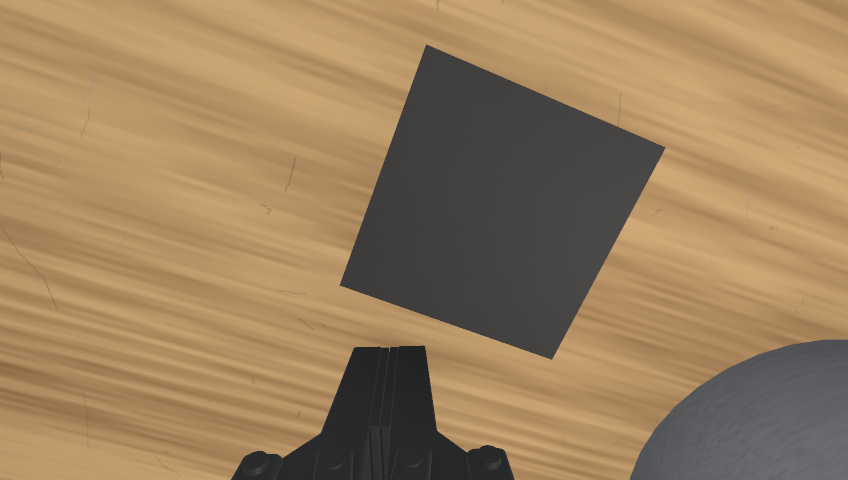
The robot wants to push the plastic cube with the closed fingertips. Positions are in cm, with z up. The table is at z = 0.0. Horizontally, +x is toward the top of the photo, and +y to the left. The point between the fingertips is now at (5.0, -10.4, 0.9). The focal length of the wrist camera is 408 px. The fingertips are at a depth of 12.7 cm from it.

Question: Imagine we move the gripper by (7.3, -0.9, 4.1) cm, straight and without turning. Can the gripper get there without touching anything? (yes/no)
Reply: no
